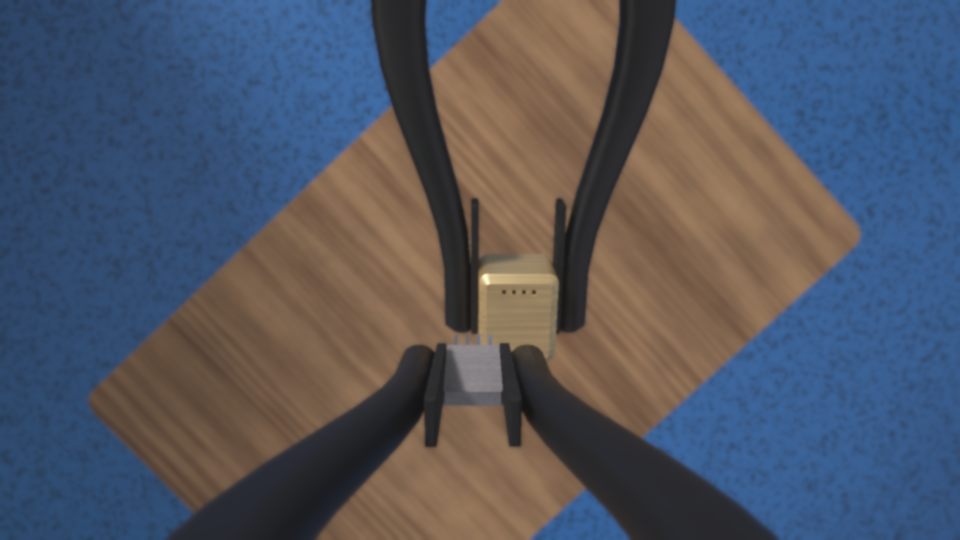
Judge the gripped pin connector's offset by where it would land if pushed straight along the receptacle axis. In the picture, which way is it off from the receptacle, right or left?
left
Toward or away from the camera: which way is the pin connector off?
Away from the camera
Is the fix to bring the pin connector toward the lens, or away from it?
Toward the lens, 2 mm.
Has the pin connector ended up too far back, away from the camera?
Yes
